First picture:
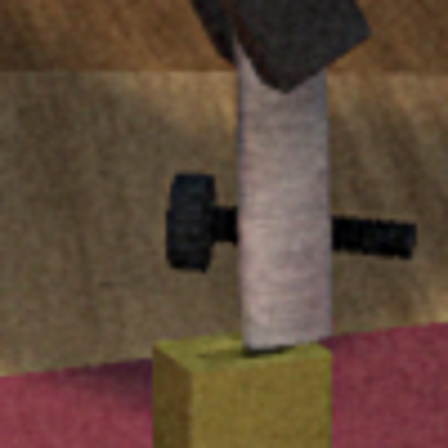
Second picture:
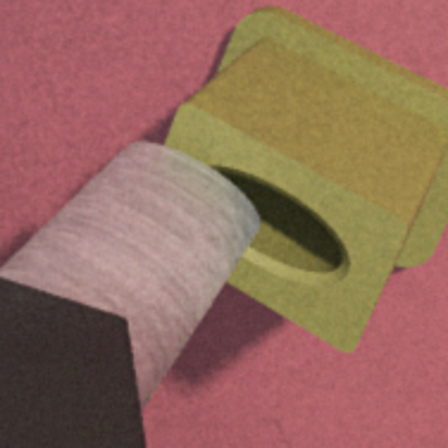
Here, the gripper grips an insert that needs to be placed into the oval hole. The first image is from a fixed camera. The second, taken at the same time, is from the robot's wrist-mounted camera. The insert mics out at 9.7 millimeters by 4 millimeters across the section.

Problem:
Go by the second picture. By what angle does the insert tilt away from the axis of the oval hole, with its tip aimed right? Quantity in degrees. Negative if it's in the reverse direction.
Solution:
-1
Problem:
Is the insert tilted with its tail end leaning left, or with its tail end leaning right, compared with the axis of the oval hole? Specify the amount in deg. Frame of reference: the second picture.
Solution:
1° right
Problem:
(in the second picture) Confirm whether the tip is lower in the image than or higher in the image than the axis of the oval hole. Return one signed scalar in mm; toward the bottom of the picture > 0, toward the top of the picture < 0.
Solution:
-1.6
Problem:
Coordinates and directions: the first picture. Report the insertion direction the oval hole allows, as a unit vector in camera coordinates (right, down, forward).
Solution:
[0.01, 0.99, 0.15]
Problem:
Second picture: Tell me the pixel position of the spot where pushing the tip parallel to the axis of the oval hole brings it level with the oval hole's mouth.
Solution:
(192, 185)
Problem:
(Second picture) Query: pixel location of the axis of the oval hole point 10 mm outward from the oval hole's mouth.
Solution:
(215, 288)
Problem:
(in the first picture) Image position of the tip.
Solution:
(287, 340)
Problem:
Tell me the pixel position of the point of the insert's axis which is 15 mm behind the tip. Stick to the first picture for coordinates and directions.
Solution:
(283, 193)
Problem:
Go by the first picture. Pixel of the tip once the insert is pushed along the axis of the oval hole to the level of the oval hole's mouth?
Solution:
(287, 343)
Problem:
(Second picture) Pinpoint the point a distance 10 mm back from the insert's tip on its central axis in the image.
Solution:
(138, 250)
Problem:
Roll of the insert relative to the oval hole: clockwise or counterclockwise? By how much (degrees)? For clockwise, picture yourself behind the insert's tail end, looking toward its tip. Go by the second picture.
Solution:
1° clockwise
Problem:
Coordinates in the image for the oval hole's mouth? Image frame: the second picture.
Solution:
(264, 224)
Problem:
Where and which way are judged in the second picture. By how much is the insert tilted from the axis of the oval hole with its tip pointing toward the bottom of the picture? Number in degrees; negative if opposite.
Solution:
-2
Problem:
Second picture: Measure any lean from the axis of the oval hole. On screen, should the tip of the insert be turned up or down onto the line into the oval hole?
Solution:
down
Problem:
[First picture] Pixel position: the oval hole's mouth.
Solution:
(242, 349)
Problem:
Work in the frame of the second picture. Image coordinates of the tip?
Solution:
(191, 187)
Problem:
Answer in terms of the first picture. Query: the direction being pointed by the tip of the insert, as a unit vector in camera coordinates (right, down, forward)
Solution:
[0.04, 0.99, 0.14]
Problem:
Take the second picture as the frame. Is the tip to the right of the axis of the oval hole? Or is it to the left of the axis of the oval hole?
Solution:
left
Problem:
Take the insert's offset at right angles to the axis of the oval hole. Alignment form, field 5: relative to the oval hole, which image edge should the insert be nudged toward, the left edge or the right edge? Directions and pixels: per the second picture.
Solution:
Right edge
